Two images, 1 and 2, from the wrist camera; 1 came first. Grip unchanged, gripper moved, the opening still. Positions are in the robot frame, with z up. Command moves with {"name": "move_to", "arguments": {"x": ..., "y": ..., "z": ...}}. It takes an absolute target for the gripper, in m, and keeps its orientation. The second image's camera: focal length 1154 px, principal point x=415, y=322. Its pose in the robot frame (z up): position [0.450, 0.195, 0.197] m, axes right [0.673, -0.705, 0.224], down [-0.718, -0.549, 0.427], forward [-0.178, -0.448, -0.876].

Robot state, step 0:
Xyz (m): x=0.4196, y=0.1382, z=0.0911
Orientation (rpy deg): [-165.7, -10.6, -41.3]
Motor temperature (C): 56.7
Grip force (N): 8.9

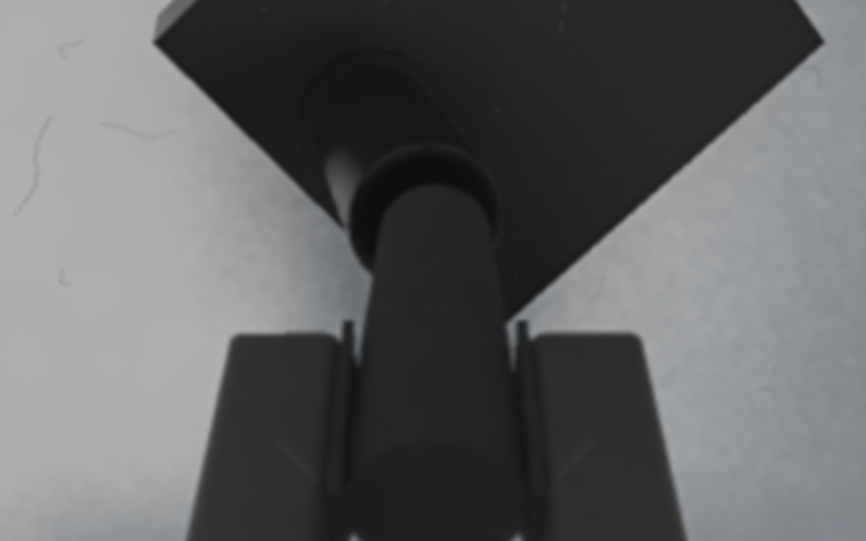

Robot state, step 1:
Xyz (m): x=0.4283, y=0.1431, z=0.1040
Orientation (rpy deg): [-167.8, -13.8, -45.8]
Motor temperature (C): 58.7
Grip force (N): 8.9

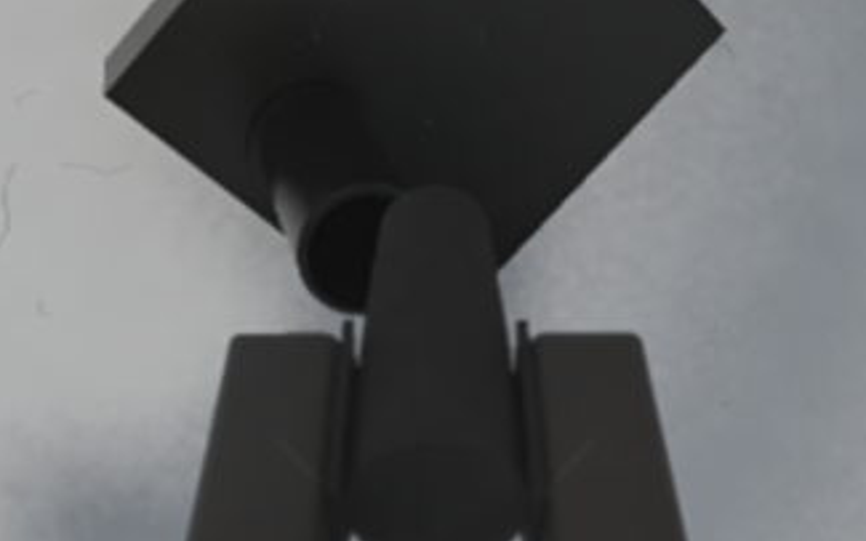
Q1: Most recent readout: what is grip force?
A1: 8.9 N
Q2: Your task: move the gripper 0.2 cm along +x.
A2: {"name": "move_to", "arguments": {"x": 0.4303, "y": 0.1431, "z": 0.1040}}
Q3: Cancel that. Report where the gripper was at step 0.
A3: x=0.4196, y=0.1382, z=0.0911
